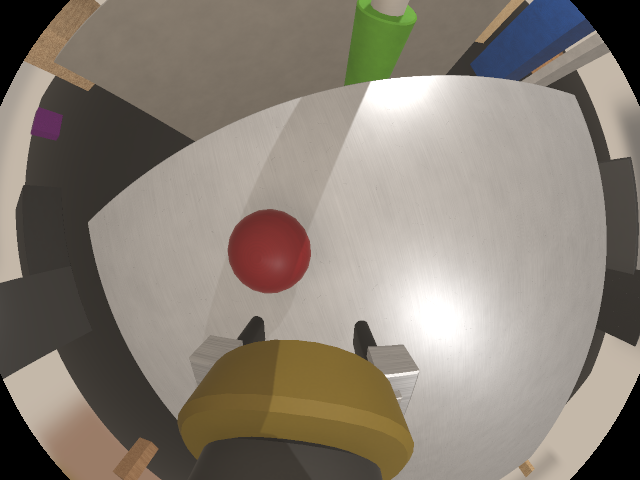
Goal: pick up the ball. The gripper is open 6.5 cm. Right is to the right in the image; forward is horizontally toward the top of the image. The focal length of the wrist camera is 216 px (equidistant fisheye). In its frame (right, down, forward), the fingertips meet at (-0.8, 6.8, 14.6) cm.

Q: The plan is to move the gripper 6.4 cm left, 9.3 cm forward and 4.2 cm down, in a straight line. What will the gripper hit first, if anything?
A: The ball
